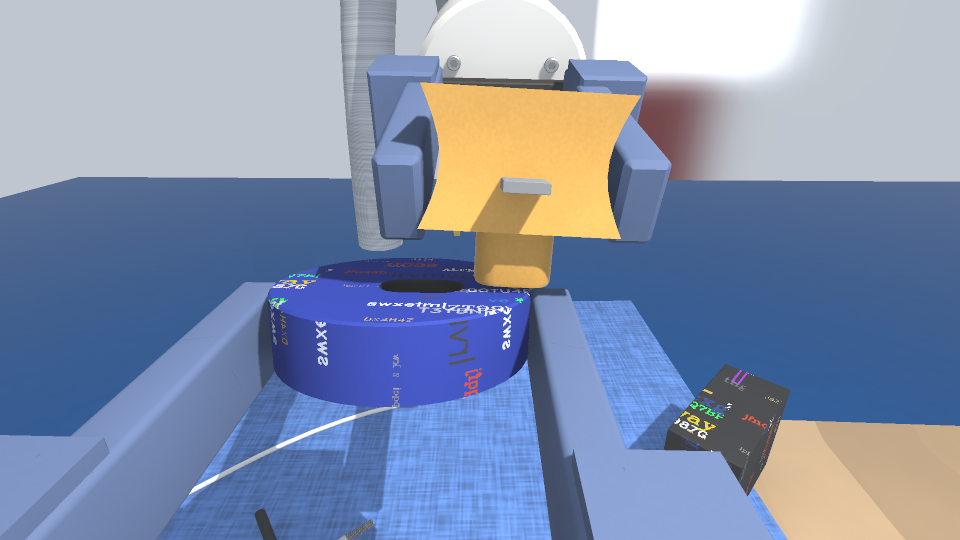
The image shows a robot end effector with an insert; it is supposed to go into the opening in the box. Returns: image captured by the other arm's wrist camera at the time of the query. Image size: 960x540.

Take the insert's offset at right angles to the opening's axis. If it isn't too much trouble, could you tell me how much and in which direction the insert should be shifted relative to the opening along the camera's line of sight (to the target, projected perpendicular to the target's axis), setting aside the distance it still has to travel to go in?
1.7 mm away from the camera

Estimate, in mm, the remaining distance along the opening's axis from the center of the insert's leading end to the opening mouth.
1.8 mm

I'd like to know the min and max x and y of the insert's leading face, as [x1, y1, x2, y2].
[475, 274, 547, 288]

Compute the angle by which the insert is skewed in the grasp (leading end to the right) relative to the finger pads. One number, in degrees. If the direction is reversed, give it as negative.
-2

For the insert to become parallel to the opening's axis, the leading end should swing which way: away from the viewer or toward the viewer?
toward

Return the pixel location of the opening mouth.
(422, 285)

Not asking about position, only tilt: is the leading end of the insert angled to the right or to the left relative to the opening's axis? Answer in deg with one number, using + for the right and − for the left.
-2

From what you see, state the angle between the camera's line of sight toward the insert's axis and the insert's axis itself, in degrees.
73

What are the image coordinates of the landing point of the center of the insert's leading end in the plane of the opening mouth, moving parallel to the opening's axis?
(511, 288)

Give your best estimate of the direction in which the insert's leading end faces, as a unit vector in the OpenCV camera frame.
[-0.05, 0.96, 0.27]

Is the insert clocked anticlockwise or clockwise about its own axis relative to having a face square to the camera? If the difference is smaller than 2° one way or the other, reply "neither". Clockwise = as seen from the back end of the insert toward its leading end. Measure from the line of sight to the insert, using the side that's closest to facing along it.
anticlockwise

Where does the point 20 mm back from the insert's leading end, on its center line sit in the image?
(517, 196)

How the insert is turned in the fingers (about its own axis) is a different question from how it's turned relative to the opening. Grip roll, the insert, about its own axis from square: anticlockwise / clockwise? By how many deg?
0°
